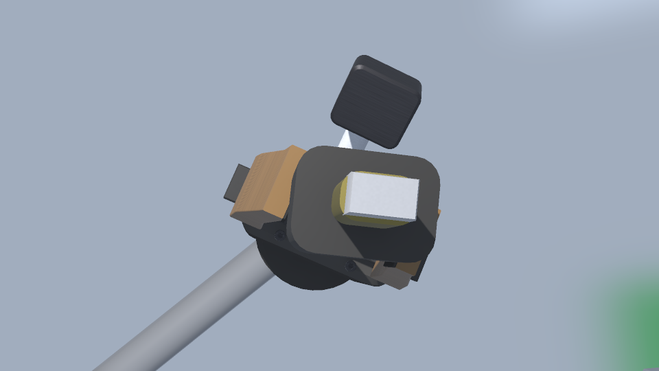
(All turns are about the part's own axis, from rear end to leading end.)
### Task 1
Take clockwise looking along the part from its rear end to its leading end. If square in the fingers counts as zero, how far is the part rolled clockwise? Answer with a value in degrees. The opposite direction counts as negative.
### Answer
17.2

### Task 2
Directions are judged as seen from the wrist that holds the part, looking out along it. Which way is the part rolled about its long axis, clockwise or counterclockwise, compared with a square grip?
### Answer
clockwise

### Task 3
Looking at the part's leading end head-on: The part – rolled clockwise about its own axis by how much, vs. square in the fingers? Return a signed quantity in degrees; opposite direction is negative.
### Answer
-17.2
